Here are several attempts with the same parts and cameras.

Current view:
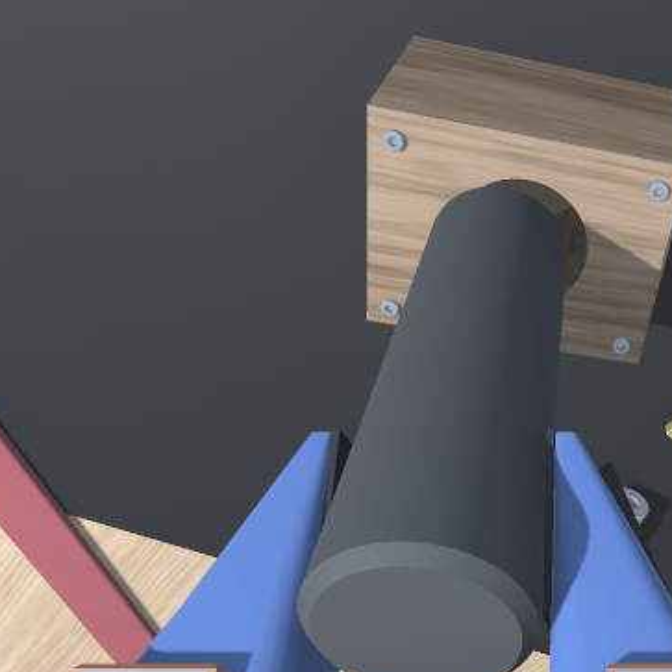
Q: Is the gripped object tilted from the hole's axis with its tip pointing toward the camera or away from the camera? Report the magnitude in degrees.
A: 0 degrees
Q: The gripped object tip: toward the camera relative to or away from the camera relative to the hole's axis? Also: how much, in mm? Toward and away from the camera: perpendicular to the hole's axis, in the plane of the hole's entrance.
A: Away, 2 mm
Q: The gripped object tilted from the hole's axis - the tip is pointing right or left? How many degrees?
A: 0 degrees

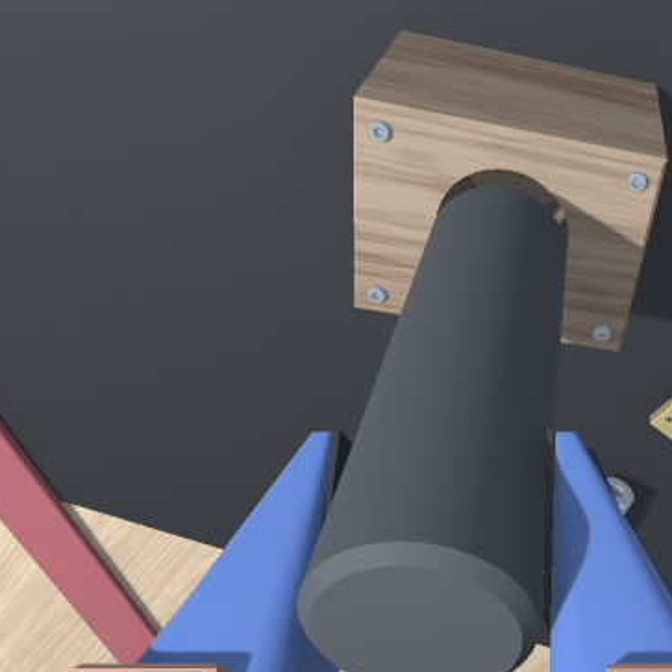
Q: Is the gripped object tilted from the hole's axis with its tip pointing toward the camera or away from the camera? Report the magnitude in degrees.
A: 0 degrees
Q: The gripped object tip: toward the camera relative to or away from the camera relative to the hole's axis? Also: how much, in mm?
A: 0 mm
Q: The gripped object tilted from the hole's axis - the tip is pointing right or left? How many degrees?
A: 0 degrees

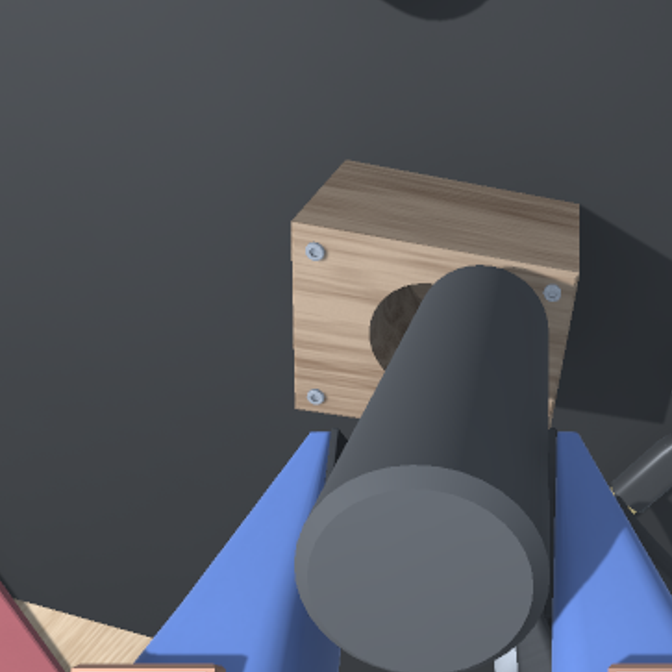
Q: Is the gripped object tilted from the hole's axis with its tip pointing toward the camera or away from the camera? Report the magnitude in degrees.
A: Away, 9 degrees
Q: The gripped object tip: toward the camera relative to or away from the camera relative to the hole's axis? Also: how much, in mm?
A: Toward, 12 mm

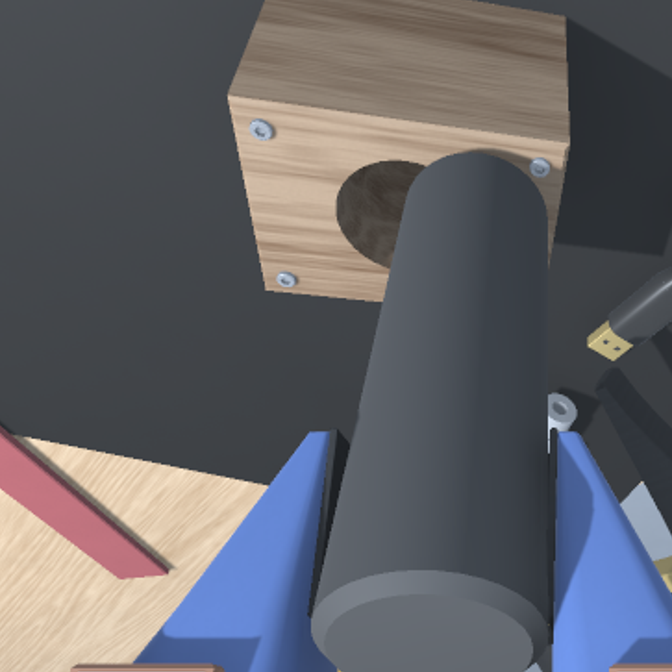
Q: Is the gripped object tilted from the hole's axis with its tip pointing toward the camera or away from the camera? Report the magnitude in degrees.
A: Away, 7 degrees
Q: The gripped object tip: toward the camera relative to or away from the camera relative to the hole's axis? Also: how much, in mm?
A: Toward, 8 mm
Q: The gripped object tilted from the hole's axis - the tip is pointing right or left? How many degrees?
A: Right, 2 degrees

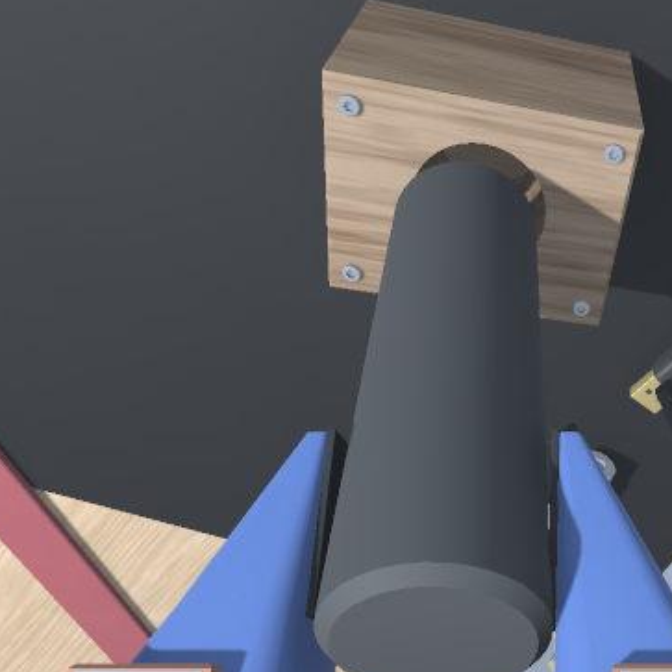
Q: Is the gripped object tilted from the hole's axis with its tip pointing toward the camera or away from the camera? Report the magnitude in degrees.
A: Toward, 2 degrees
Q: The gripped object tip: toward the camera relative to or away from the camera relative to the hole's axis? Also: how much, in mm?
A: 0 mm
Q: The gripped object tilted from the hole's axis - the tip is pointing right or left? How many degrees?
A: Left, 3 degrees
